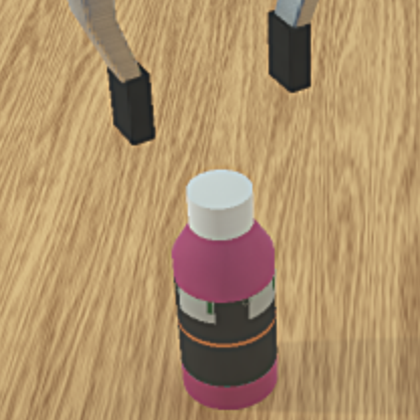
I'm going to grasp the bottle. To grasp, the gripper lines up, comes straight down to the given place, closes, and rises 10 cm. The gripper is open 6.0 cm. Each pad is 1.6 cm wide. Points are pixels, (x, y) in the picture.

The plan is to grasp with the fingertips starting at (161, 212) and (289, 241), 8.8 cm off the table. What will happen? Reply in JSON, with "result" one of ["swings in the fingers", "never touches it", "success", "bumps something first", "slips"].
{"result": "success"}
